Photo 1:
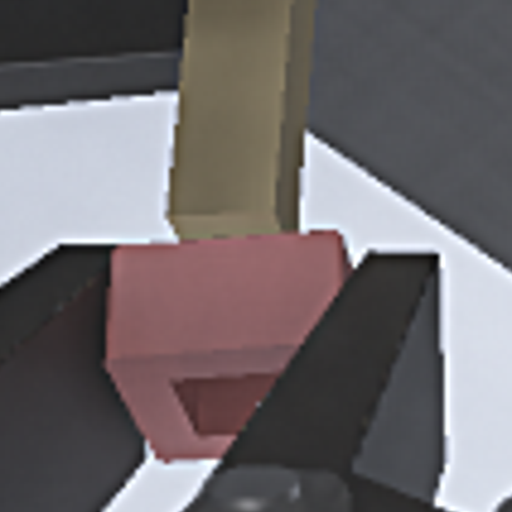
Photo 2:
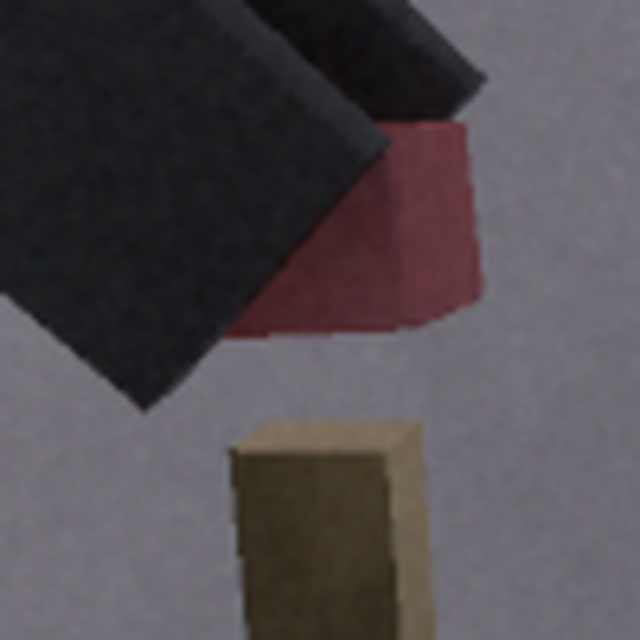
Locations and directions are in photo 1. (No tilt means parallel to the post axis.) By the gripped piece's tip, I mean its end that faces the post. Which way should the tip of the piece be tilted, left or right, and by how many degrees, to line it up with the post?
Right, 3 degrees

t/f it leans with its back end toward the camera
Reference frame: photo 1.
true

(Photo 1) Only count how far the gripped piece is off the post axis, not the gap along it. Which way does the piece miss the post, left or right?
right

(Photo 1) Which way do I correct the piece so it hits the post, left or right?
left

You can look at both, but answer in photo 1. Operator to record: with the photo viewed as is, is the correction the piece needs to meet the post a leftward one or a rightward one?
Leftward

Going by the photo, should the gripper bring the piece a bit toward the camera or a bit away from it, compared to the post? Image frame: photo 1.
A bit away from the camera, 2.0 mm.

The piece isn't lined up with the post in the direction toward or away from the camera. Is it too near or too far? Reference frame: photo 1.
Too near

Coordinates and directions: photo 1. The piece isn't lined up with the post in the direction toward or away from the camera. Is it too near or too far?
Too near
